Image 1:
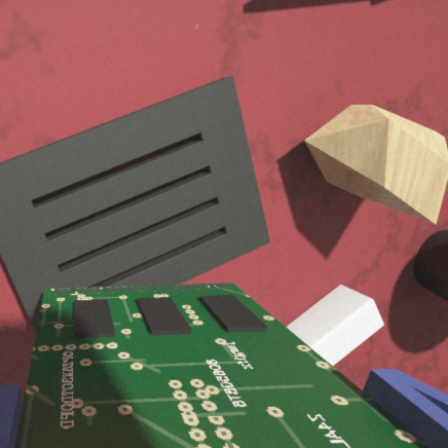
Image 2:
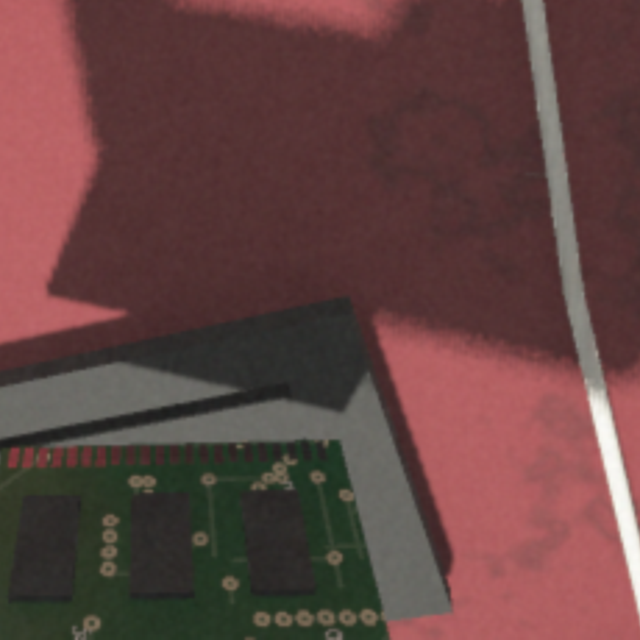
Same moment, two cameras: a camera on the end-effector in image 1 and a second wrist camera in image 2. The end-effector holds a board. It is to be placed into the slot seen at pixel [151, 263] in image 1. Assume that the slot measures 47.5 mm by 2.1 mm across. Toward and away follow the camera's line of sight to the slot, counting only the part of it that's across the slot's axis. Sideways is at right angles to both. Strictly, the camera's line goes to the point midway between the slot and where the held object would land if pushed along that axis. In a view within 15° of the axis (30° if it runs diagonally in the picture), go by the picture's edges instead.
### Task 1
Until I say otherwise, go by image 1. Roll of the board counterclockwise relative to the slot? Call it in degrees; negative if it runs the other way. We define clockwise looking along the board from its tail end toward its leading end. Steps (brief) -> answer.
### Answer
Across its leading end, its midline runs from (46, 291) to (230, 285)
Matched to the slot, that would run from (52, 319) to (226, 256)
So it's rolled about 19° clockwise
So: -19
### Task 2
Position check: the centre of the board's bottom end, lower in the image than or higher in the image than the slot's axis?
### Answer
Lower
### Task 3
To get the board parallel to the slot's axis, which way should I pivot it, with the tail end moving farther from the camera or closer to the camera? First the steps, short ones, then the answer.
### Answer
Leading end at (139, 288)
30 mm back along its center line: (171, 355)
If it were straight, that would be at (204, 361)
The difference has a component of 25.3 px closer to the camera
At about 4.73 px/mm, that's 25.3 / 4.73 = 5.3 mm
Its tail end leans asin(5.3 / 30) = 10° that way, so its leading end points farther from the camera
So: Farther
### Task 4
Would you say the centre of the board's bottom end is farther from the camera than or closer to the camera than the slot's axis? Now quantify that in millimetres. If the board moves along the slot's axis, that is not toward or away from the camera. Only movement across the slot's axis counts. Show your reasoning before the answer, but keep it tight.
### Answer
Image 1: leading end at (139, 288), slot at (151, 263)
Image 2: leading end at (170, 447), slot at (135, 419)
Let g be the gap along the axis, d the offset away from image 1's camera, and s the offset downward in image 1
s ≈ 6.8 mm
In image 1 it looks 1.8 mm out along the axis: 0.52 g + 0.85 d - 0.05 s = 1.8
In image 2 it looks 1.7 mm out along the axis: 0.62 g - 0.39 d - 0.68 s = 1.7
Solving: g = 8.5 mm, d = -2.7 mm
So: 2.7 mm closer
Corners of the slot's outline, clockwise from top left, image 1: (69, 296), (225, 226), (226, 233), (72, 302)
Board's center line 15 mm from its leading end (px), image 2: (173, 535)
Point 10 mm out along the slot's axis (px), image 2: (120, 465)
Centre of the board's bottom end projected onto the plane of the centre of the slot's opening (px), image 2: (180, 408)
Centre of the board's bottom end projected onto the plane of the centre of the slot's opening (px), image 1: (127, 275)
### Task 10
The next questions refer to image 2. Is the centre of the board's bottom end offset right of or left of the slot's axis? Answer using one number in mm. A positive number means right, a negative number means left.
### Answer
+5.8
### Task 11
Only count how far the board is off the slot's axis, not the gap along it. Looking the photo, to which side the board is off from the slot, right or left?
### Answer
Right
